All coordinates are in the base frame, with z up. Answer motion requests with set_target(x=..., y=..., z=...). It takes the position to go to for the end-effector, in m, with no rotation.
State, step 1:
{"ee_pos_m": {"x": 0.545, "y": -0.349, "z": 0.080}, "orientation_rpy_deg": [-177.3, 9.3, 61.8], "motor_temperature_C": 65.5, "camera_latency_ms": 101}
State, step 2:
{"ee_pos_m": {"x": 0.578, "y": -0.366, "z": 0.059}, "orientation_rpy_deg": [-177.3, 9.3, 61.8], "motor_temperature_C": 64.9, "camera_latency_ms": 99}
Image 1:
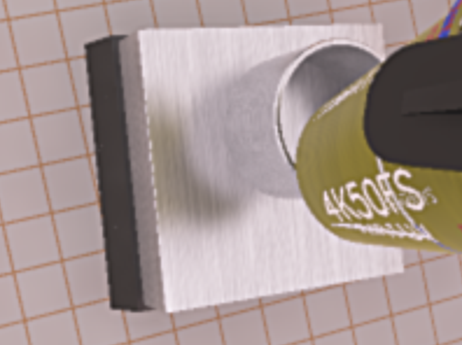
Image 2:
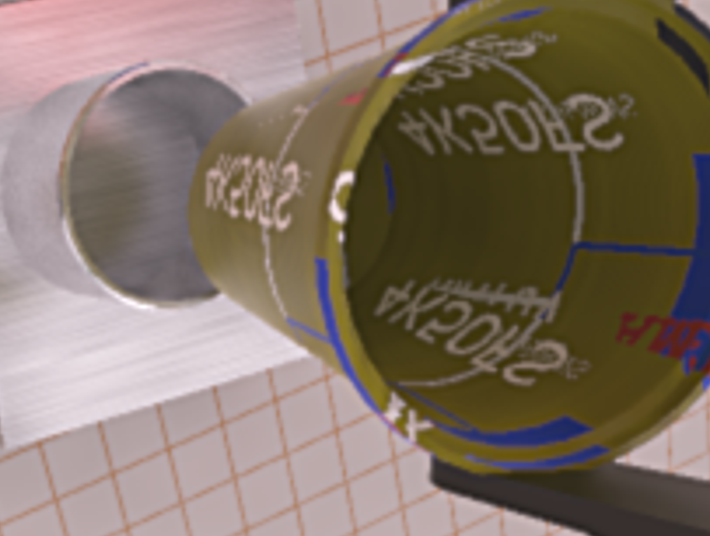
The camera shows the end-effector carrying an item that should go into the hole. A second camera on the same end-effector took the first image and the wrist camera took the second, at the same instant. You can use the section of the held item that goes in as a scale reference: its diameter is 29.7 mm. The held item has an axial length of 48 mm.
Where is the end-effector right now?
{"x": 0.578, "y": -0.366, "z": 0.059}

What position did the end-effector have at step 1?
{"x": 0.545, "y": -0.349, "z": 0.080}
